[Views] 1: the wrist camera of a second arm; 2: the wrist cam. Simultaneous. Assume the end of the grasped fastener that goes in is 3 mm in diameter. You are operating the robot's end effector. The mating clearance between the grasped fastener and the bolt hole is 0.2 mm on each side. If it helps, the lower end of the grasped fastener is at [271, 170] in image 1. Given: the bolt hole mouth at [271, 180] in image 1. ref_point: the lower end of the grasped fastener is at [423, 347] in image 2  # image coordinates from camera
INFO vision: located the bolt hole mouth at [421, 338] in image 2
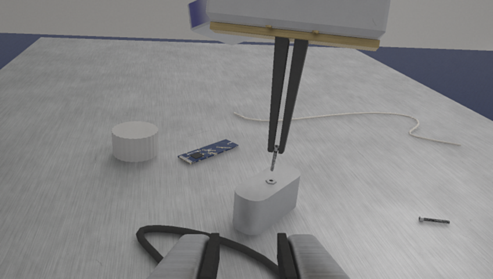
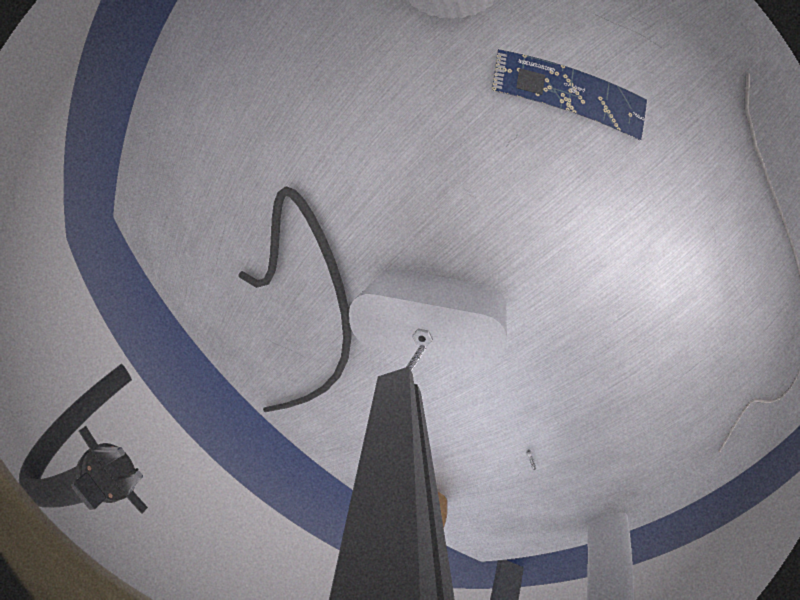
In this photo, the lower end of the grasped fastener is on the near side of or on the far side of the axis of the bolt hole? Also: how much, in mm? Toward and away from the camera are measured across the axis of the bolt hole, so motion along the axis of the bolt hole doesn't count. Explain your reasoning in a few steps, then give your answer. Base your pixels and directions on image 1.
Image 1: tip at [271, 170], bolt hole at [271, 180]
Image 2: tip at [423, 347], bolt hole at [421, 338]
Let g be the gap along the axis, d the offset away from image 1's camera, and s the offset to the right in image 1
s ≈ -0.3 mm
In image 1 it looks 8.3 mm out along the axis: 0.87 g + 0.49 d = 8.3
In image 2 it looks 2.8 mm out along the axis: 0.59 g - 0.58 d + 0.56 s = 2.8
Solving: g = 7.9 mm, d = 2.9 mm
Answer: 2.9 mm to the far side
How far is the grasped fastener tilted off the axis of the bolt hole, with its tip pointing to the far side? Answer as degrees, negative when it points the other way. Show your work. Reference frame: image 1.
If it were straight, the grasped fastener would be seen about 62° from end-on
It's seen about 48° from end-on
Its tail end leans 62 - 48 = 14° to the near side, so its tip points to the far side
Answer: 14
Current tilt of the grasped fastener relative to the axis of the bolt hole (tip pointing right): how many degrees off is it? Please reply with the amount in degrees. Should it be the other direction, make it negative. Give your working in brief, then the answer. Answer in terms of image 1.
Tip at [271, 170]
20 mm back along its center line: [275, 151]
If it were straight, that would be at [274, 147]
The difference has a component of 1.6 px right
At about 1.28 px/mm, that's 1.6 / 1.28 = 1.2 mm
Its tail end leans asin(1.2 / 20) = 3° that way, so its tip points left
Answer: -3
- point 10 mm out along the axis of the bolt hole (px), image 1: [272, 169]
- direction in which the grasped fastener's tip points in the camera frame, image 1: [-0.11, 0.78, 0.61]
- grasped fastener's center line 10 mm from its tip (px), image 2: [412, 364]
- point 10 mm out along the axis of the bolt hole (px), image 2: [415, 352]
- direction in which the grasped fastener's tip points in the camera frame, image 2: [0.47, -0.54, 0.69]
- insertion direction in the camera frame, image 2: [0.31, -0.43, 0.85]
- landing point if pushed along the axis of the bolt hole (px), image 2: [427, 336]
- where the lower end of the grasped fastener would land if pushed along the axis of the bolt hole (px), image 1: [270, 178]
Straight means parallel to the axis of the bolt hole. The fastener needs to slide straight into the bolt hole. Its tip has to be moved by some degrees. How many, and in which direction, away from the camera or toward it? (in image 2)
12 degrees, away from the camera.
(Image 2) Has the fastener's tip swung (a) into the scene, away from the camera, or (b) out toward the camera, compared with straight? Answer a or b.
b
